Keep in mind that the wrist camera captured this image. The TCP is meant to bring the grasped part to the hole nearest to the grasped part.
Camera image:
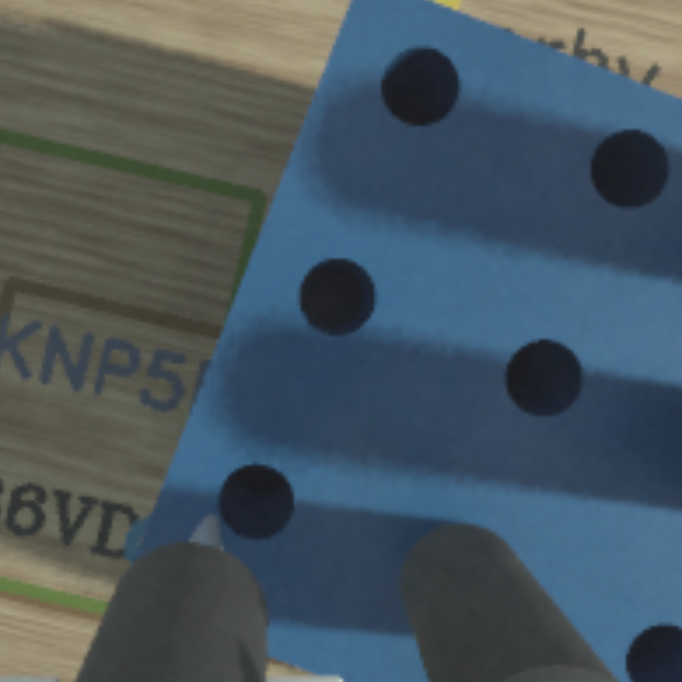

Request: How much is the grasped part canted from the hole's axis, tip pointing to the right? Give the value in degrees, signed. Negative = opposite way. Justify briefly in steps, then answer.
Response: Tip at [211, 521]
50 mm back along its center line: [182, 647]
If it were straight, that would be at [174, 611]
The difference has a component of 7.6 px to the right
At about 11.15 px/mm, that's 7.6 / 11.15 = 0.7 mm
Its tail end leans asin(0.7 / 50) = 1° that way, so its tip points to the left
Answer: -1
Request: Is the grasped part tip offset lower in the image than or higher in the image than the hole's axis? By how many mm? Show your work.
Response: Tip at [211, 521], hole at [256, 501]
Gap along the axis ≈ 2.4 mm
Pushed straight in, it lands at [212, 518]
Its miss has a component of 17.0 px toward the bottom of the picture
Scale that way ≈ 7.87 px/mm
Offset = 17.0 / 7.87 = 2.2 mm
Answer: lower, 2.2 mm
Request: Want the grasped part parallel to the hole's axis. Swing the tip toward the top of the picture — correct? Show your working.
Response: Tip at [211, 521]
50 mm back along its center line: [182, 647]
If it were straight, that would be at [174, 611]
The difference has a component of 35.5 px toward the bottom of the picture
At about 10.99 px/mm, that's 35.5 / 10.99 = 3.2 mm
Its tail end leans asin(3.2 / 50) = 4° that way, so its tip points toward the top of the picture
Answer: no
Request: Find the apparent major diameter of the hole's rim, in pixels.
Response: 76 px
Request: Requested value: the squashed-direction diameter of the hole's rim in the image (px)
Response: 75 px
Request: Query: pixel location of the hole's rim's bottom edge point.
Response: [256, 539]
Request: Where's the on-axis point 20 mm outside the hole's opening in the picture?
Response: [250, 528]
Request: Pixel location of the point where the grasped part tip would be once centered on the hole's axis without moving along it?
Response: [255, 504]
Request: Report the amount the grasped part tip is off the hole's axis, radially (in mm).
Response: 6.0 mm
